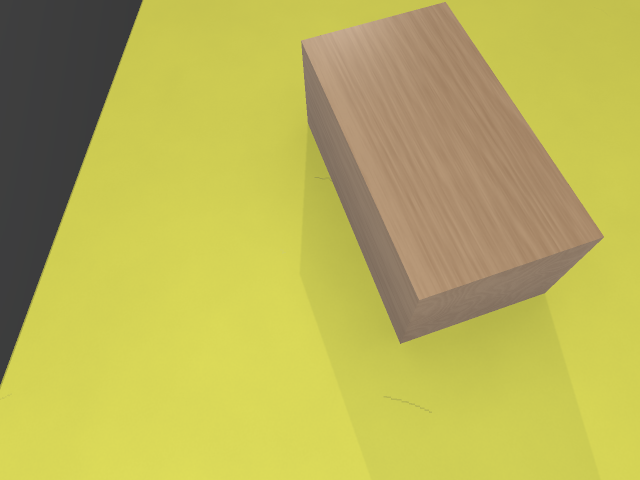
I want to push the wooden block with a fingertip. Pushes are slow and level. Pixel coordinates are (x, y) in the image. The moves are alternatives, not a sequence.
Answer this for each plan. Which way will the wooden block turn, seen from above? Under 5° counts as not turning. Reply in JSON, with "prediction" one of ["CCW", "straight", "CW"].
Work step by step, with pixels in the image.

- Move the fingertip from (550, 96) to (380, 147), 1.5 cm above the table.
Center of mass: (423, 167)
Looking along the push, its line passes 2.3 cm right of the center of mass.
Pushing on the right turns it counterclockwise.
Answer: {"prediction": "CCW"}

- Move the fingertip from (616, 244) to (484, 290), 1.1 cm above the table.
Center of mass: (423, 167)
Looking along the push, its line passes 5.2 cm left of the center of mass.
Pushing on the left turns it clockwise.
Answer: {"prediction": "CW"}

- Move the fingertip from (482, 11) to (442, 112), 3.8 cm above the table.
Center of mass: (423, 167)
The line of the push goes through the center of mass.
The fingertip meets that side 49° from head-on, so it slides along it, and the force ends up right of the center of mass.
That turns it counterclockwise.
Answer: {"prediction": "CCW"}

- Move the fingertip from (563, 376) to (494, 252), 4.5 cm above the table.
Center of mass: (423, 167)
The line of the push goes through the center of mass.
That leaves almost no lever to turn it.
Answer: {"prediction": "straight"}
